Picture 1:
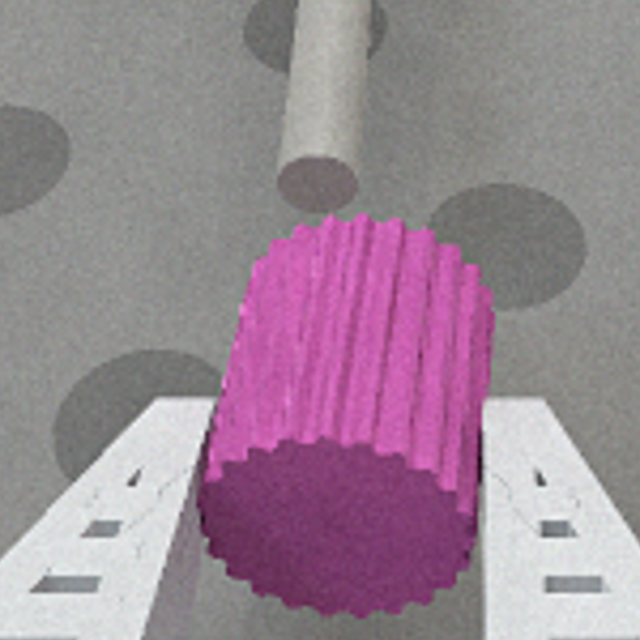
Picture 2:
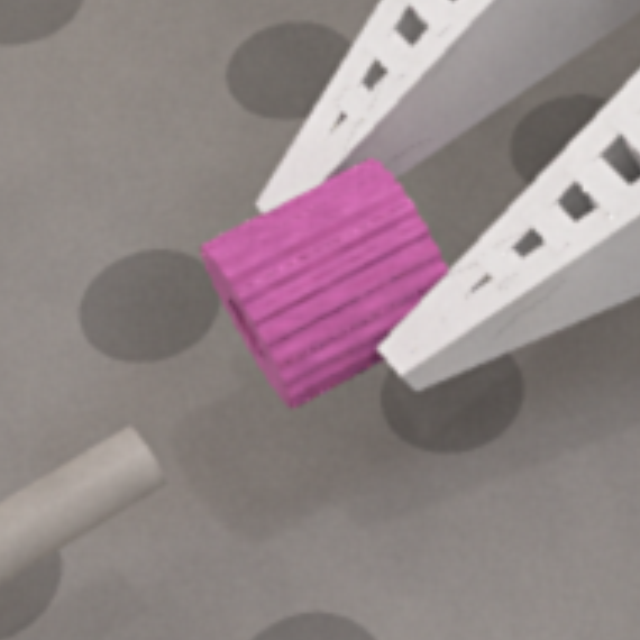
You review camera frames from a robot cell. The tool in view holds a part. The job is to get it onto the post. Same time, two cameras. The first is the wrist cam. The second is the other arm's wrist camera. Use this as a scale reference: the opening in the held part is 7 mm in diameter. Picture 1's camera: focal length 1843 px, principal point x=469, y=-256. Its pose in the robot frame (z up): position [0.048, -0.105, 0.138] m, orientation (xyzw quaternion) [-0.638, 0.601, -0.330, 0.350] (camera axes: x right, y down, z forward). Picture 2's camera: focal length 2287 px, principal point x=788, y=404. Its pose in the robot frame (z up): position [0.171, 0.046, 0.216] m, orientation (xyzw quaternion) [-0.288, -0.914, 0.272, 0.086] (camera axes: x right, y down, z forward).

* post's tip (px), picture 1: x=317, y=184
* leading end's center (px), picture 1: x=370, y=305
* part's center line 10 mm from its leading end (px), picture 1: x=352, y=416
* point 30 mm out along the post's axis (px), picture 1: x=287, y=510
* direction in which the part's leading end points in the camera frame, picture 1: [0.08, -0.51, 0.86]
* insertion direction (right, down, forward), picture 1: [0.00, -0.54, 0.84]
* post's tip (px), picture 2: x=148, y=455
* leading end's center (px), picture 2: x=246, y=328
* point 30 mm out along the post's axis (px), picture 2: x=407, y=299
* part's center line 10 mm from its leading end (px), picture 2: x=335, y=281
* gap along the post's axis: 14.8 mm
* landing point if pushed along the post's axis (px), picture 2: x=115, y=405
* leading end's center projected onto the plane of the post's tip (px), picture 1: x=378, y=160

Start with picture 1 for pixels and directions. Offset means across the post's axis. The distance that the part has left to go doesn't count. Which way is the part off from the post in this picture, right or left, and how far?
Right, 4.8 mm

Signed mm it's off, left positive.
-4.8 mm

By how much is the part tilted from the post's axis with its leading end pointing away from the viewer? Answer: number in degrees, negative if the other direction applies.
1.2

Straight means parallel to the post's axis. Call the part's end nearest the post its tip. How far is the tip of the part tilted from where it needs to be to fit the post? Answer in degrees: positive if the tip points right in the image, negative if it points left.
+4.6°

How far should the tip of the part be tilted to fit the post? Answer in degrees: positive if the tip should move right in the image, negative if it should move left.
-4.6°

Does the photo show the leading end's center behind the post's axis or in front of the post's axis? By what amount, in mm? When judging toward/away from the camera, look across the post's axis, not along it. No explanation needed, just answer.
in front, 3.2 mm

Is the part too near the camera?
Yes

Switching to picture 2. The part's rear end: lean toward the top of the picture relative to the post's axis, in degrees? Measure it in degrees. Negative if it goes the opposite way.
-2.7
